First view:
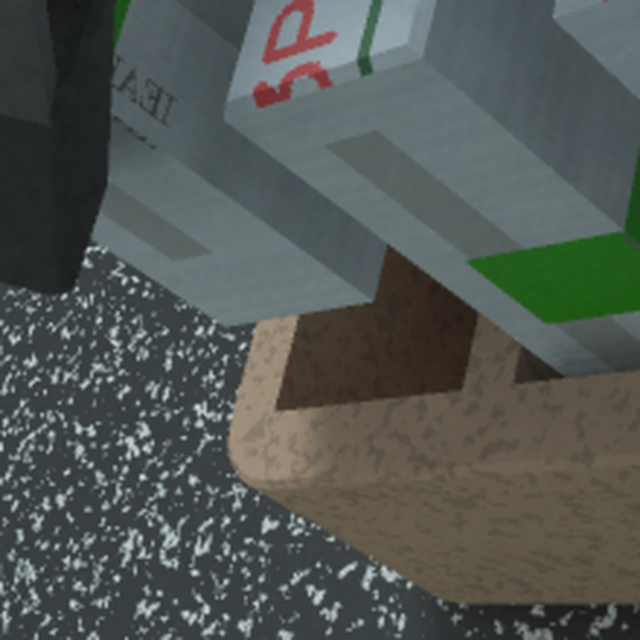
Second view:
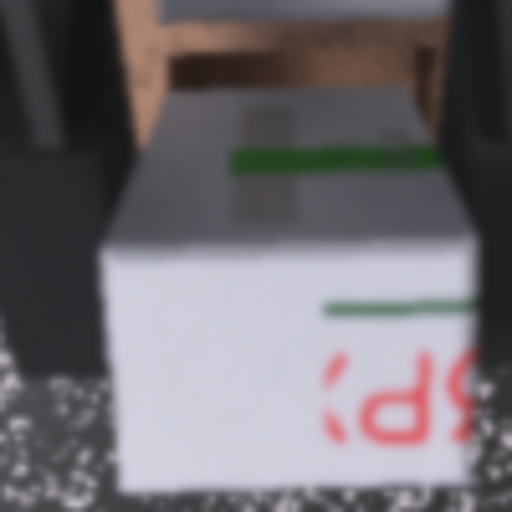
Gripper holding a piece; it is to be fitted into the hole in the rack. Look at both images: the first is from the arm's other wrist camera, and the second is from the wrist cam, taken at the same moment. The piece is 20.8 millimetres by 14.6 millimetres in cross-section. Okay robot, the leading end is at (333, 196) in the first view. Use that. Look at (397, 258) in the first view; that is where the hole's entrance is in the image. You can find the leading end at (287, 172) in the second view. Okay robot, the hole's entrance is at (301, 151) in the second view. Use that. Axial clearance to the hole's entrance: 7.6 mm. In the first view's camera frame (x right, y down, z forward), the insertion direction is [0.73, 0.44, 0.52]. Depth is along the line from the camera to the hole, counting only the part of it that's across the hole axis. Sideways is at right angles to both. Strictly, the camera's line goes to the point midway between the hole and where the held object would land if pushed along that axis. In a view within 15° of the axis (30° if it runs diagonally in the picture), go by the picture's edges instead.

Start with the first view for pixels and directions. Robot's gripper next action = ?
It's lined up and straight, so push it straight in.
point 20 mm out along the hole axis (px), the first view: (220, 126)
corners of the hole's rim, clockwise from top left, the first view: (342, 147), (525, 98), (462, 390), (273, 412)
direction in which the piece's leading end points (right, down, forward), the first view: [0.73, 0.44, 0.52]
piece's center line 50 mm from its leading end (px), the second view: (292, 343)
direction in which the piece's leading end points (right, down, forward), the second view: [0.00, -0.45, 0.89]
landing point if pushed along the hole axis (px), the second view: (287, 155)
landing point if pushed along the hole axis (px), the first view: (397, 244)
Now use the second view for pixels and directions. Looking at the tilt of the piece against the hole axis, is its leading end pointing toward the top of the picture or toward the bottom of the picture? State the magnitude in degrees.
0°
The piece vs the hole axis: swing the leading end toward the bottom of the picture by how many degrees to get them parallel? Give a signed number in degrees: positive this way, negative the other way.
0
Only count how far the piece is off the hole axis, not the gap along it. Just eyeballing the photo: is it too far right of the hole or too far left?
It's too far left.
